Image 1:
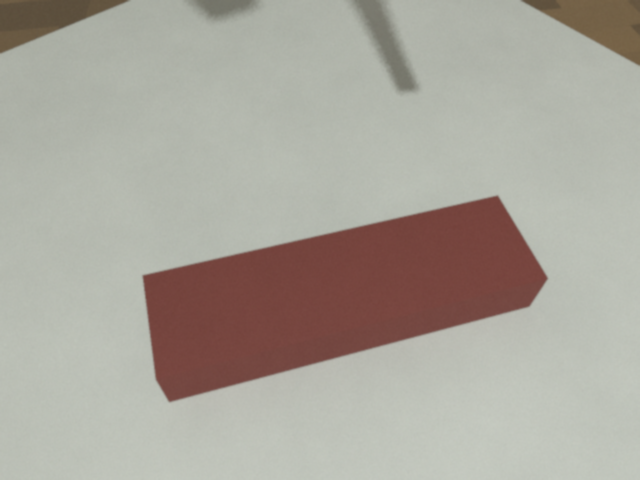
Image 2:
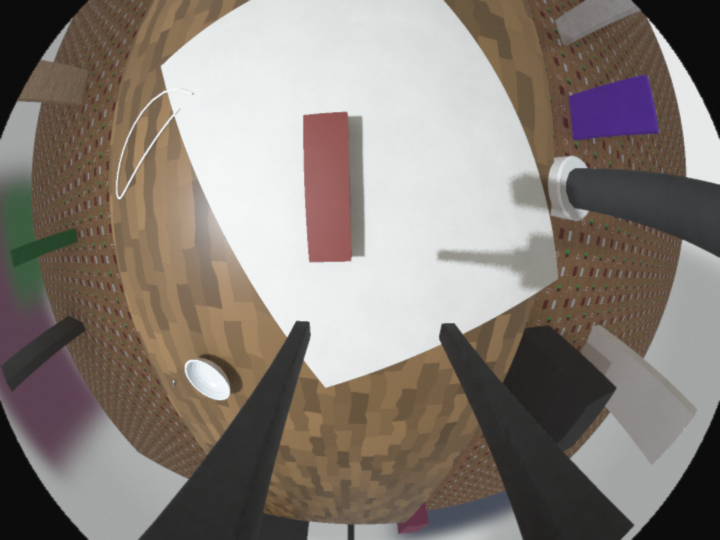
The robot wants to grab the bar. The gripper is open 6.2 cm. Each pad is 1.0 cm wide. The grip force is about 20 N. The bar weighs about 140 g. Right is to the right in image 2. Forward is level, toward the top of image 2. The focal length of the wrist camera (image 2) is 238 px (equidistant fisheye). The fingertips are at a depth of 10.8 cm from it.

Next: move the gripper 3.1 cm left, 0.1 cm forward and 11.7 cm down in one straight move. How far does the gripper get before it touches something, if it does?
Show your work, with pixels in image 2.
Path of the gripper's tip: [376, 331] to [334, 260]
Height above the table: 16.0 cm to 4.3 cm
Nothing is in the way.
Answer: All the way

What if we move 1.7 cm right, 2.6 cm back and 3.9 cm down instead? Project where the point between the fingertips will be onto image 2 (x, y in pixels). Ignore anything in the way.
[397, 331]

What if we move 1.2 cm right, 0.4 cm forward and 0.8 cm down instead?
[399, 314]
